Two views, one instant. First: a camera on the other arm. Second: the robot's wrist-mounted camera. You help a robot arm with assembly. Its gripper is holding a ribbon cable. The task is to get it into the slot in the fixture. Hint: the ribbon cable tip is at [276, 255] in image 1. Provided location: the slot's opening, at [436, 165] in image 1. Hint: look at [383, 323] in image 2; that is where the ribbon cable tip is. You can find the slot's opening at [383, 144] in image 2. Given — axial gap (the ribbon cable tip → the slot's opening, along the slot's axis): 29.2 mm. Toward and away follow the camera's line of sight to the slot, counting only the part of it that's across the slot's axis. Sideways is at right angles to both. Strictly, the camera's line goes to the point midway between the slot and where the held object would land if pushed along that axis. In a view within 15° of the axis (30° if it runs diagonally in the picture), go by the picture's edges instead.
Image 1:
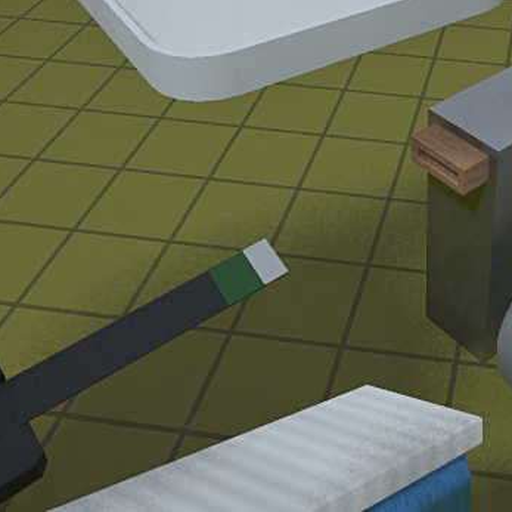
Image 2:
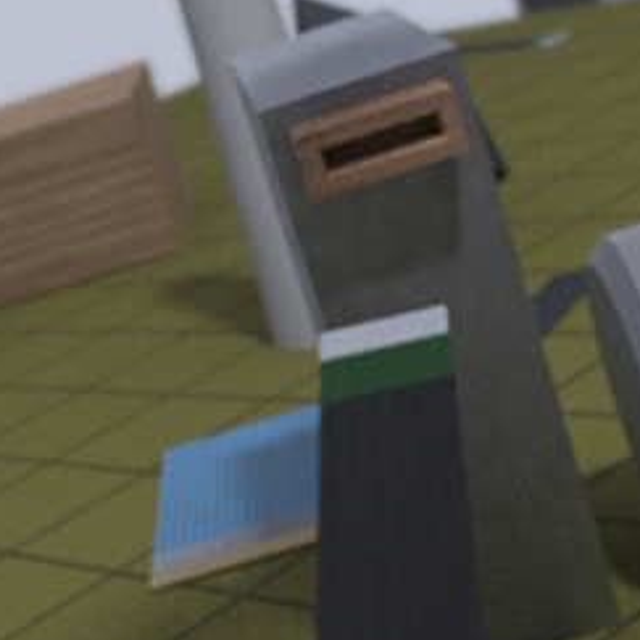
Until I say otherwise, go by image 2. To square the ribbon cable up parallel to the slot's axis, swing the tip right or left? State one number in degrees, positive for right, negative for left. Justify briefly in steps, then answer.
Tip at [383, 323]
30 mm back along its center line: [394, 572]
If it were straight, that would be at [462, 462]
The difference has a component of 61.4 px left
At about 19.29 px/mm, that's 61.4 / 19.29 = 3.2 mm
Its tail end leans asin(3.2 / 30) = 6° that way, so its tip points right
=> -6
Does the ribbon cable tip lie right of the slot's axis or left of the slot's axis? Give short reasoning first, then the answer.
Tip at [383, 323], slot at [383, 144]
Gap along the axis ≈ 29.2 mm
Pushed straight in, it lands at [335, 238]
Its miss has a component of 45.6 px left
Scale that way ≈ 12.34 px/mm
Offset = 45.6 / 12.34 = 3.7 mm
=> left
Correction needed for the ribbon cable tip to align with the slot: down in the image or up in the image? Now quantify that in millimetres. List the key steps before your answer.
Tip at [383, 323], slot at [383, 144]
Gap along the axis ≈ 29.2 mm
Pushed straight in, it lands at [335, 238]
Its miss has a component of 93.6 px down in the image
Scale that way ≈ 12.29 px/mm
Offset = 93.6 / 12.29 = 7.6 mm
=> 7.6 mm up
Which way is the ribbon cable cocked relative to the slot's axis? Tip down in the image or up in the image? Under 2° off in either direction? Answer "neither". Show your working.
Tip at [383, 323]
30 mm back along its center line: [394, 572]
If it were straight, that would be at [462, 462]
The difference has a component of 115.2 px down in the image
At about 18.46 px/mm, that's 115.2 / 18.46 = 6.2 mm
Its tail end leans asin(6.2 / 30) = 12° that way, so its tip points up in the image
=> up
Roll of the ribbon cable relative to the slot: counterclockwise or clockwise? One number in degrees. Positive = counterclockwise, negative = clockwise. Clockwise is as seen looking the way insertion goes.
-2
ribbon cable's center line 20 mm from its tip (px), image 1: [156, 323]
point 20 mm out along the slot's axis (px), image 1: [344, 218]
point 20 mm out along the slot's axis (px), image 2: [421, 185]
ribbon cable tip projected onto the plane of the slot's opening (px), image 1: [413, 177]
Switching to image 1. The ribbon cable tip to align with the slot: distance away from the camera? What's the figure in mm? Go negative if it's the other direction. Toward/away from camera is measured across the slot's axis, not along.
-8.5
